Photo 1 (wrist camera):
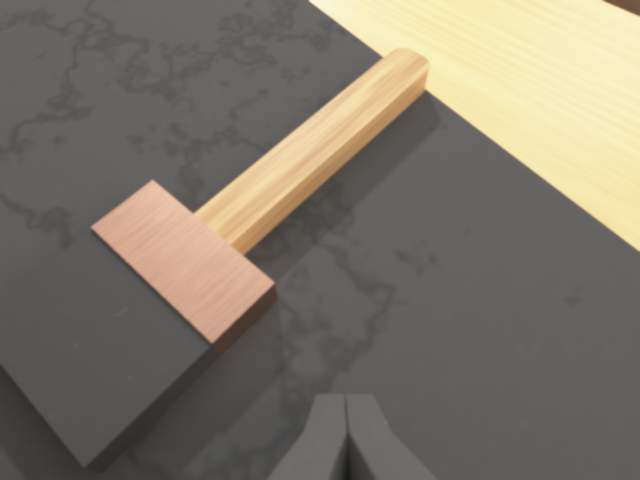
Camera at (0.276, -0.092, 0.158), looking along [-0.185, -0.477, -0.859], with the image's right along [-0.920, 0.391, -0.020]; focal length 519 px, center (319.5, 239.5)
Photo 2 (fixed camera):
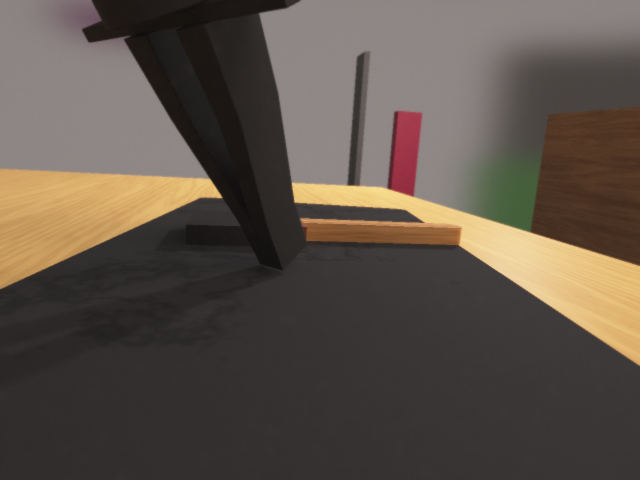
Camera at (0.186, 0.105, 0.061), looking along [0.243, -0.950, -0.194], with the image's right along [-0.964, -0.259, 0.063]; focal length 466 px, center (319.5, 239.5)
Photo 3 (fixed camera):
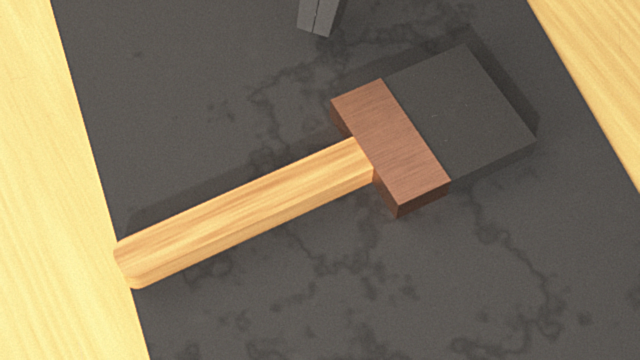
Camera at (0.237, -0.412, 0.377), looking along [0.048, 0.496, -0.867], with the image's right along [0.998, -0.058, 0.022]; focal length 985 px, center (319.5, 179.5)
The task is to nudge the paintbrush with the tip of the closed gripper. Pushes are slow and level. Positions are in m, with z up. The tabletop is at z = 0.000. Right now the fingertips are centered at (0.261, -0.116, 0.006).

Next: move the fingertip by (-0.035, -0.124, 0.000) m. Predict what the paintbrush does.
It slides, and turns counterclockwise by about 20° (seen from above).
